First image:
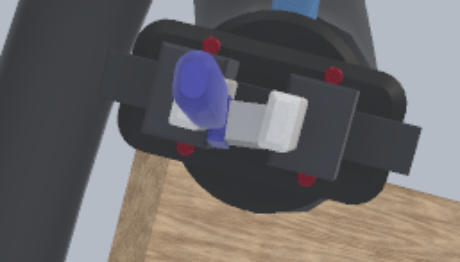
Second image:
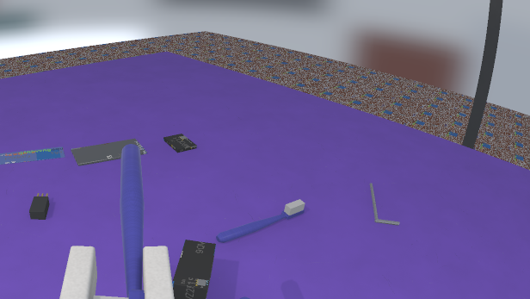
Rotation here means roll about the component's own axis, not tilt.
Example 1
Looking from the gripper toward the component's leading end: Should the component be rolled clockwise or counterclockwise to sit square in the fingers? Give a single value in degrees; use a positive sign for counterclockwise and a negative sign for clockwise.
7
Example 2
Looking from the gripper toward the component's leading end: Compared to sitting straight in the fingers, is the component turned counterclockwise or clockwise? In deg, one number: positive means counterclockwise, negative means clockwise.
-7
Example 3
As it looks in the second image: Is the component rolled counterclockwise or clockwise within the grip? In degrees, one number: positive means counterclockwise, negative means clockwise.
-7
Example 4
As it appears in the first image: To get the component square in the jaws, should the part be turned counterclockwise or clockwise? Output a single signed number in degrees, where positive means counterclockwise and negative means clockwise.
-7
